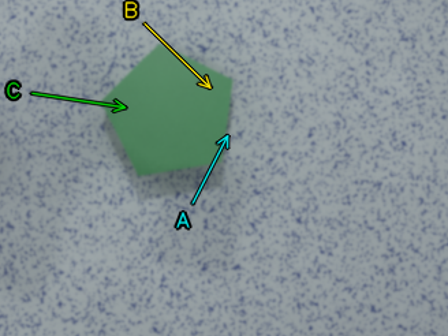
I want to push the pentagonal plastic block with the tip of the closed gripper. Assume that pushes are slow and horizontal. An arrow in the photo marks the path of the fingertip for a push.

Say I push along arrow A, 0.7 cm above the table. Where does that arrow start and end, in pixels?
From (192, 203) to (227, 136)

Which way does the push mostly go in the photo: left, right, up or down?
up

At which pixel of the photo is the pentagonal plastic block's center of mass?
(170, 114)

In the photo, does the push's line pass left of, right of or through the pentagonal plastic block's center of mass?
Right of it

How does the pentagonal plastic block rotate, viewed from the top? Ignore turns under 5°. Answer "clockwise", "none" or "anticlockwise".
anticlockwise
